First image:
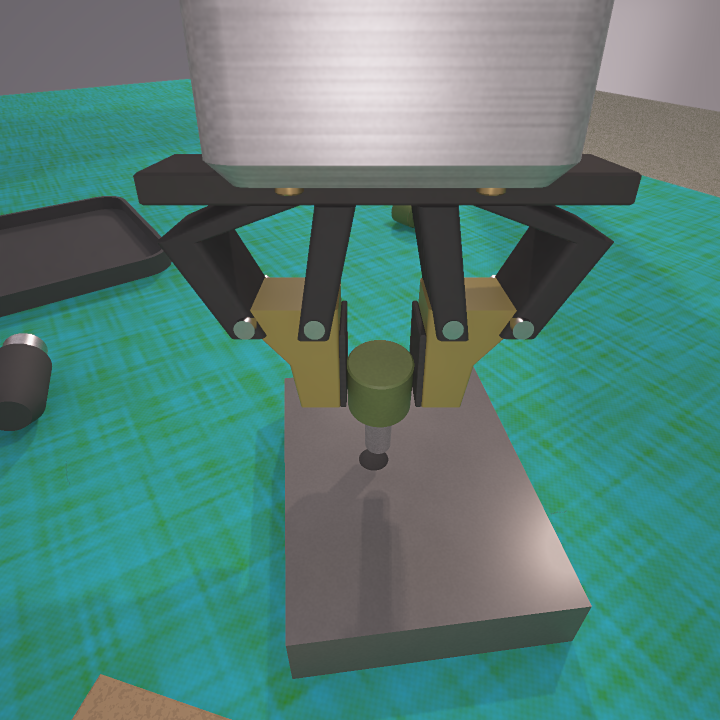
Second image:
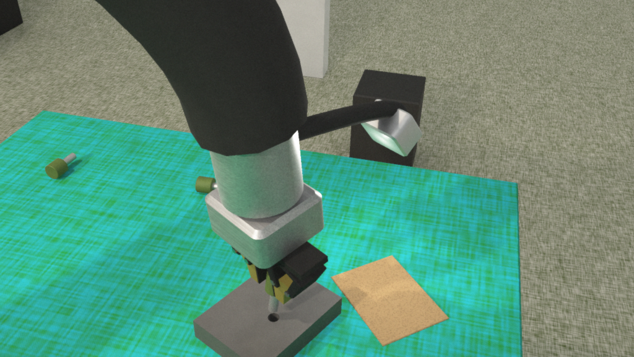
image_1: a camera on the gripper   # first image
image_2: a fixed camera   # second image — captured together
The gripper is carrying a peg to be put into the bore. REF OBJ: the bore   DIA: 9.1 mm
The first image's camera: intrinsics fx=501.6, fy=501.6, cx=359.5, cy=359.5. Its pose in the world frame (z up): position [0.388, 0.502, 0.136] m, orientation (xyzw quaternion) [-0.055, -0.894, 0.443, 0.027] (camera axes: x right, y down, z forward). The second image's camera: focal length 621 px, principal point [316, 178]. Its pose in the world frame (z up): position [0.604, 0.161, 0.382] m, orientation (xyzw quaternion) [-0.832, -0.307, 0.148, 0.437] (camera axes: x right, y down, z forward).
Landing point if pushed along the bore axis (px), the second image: [273, 316]
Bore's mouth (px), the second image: [273, 317]
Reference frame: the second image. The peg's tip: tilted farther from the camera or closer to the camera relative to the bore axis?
Closer
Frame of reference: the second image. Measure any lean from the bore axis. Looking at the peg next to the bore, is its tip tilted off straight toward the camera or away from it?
Its tip is tilted off toward the camera.
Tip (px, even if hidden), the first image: [377, 444]
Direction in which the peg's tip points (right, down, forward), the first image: [0.01, 0.69, 0.73]
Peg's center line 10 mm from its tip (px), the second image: [274, 299]
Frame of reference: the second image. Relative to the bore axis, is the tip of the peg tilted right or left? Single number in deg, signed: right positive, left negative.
-7
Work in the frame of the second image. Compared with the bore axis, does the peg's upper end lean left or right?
Right
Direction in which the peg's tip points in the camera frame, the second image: [-0.14, 0.87, 0.48]
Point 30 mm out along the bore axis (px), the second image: [272, 289]
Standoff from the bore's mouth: 7.2 mm
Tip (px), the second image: [273, 309]
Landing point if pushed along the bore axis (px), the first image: [377, 460]
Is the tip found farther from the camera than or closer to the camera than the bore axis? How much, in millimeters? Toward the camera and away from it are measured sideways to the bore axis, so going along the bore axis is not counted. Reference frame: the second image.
1.2 mm farther
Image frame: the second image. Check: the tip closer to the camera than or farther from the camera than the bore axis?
Farther
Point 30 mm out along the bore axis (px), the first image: [375, 384]
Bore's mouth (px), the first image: [373, 459]
